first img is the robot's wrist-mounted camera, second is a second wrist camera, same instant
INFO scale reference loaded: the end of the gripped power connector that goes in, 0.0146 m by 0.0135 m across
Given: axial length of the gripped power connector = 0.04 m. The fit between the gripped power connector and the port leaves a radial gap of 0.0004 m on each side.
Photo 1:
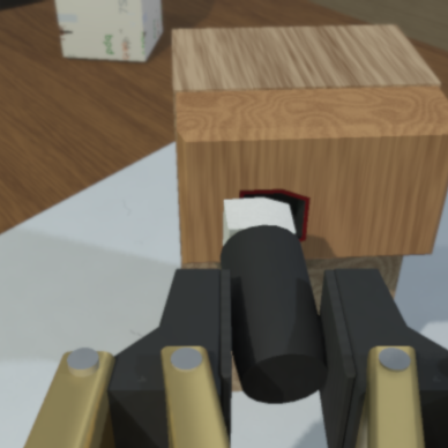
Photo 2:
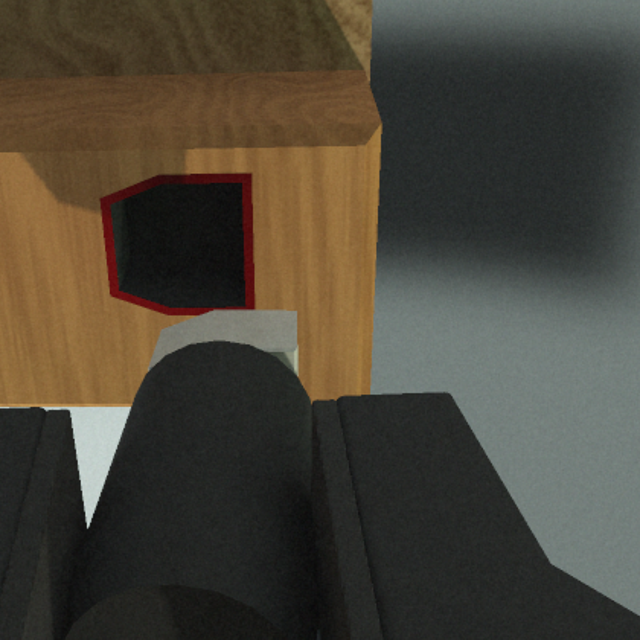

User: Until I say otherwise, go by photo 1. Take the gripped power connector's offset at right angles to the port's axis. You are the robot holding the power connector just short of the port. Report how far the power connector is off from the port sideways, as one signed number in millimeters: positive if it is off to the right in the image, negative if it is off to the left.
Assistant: -4.2 mm

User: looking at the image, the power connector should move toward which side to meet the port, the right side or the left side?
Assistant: the right side

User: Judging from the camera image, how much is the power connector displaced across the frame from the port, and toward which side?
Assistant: 4.2 mm toward the left

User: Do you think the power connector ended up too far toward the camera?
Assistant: Yes

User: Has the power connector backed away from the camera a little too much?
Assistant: No

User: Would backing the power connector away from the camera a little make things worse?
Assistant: No

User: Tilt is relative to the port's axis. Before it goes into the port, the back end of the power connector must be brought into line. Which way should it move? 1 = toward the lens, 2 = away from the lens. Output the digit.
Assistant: 1
